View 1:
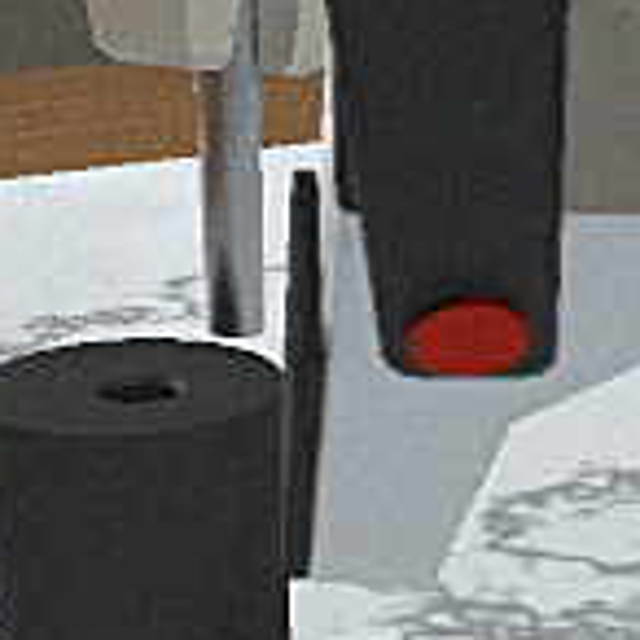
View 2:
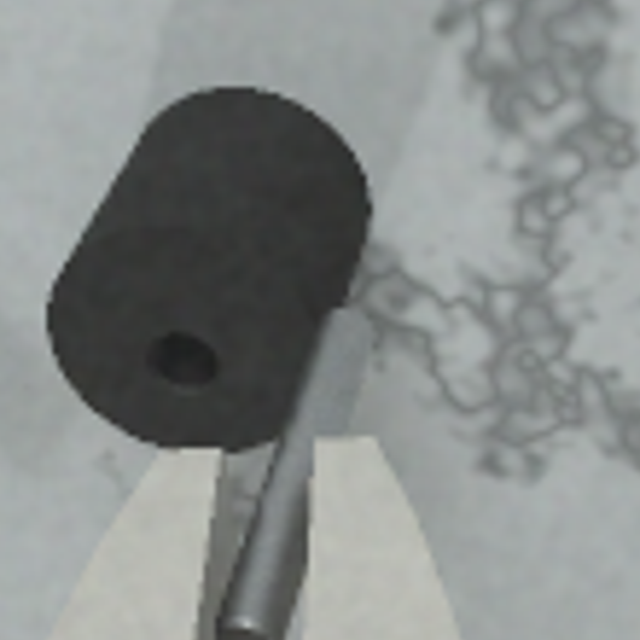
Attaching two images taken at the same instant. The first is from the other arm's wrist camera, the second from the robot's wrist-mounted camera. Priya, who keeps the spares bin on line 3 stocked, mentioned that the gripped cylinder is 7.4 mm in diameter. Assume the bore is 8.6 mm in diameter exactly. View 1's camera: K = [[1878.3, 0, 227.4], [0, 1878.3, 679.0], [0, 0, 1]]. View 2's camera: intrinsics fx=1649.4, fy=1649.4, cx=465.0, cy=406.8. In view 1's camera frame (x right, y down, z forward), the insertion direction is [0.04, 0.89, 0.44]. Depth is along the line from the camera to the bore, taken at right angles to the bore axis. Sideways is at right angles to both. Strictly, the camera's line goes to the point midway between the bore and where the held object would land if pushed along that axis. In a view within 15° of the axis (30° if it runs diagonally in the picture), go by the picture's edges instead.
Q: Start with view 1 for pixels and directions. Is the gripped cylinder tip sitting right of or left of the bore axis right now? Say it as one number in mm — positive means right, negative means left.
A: 11.5
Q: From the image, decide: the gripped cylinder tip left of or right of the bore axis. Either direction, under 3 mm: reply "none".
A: Right
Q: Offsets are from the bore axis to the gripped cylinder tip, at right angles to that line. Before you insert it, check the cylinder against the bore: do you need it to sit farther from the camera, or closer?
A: Closer
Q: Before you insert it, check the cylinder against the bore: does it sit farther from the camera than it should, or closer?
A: Farther
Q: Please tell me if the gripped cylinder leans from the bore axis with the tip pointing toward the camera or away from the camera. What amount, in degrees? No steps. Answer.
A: Away, 0.6 deg
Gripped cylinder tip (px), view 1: (235, 332)
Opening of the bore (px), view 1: (141, 388)
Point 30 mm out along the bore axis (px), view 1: (125, 117)
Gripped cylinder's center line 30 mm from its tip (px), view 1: (227, 81)
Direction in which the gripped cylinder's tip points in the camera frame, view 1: [0.03, 0.89, 0.45]
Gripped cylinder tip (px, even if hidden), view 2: (347, 330)
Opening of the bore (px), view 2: (183, 364)
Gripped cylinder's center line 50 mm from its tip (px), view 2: (257, 608)
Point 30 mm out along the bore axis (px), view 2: (116, 514)
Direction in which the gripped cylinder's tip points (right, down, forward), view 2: [0.13, -0.61, 0.78]
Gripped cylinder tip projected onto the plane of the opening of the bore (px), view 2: (347, 329)
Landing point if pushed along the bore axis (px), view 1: (235, 334)
